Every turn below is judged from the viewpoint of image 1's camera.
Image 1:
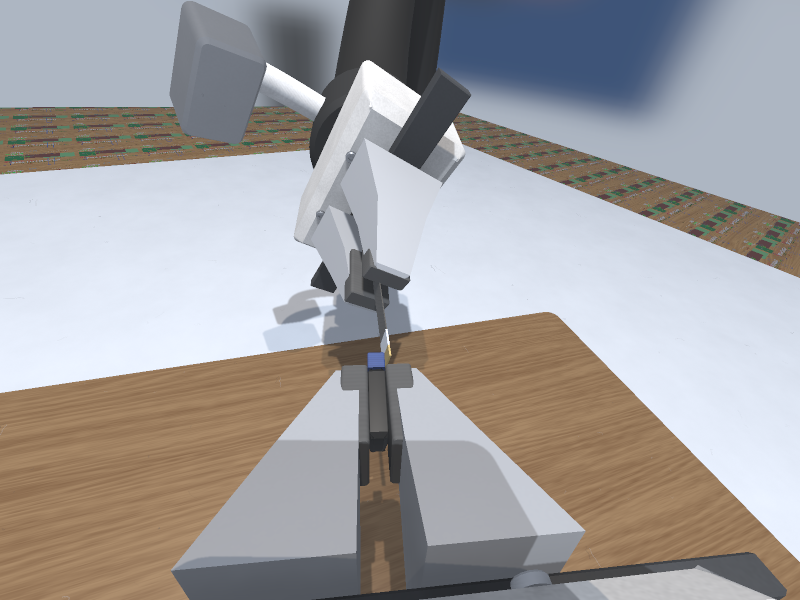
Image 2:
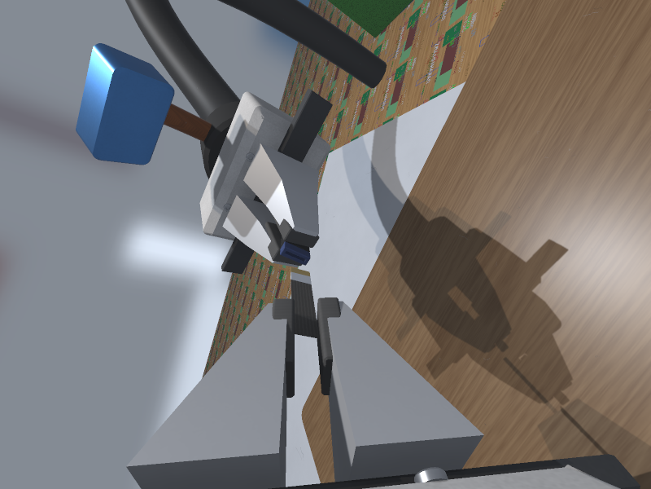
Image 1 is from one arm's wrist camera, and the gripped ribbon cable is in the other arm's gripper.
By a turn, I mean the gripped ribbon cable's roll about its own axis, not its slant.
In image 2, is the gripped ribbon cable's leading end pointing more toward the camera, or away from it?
away

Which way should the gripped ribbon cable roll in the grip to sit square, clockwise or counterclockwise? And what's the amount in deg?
clockwise, 19 degrees

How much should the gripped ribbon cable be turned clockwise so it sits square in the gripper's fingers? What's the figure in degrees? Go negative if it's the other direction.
19
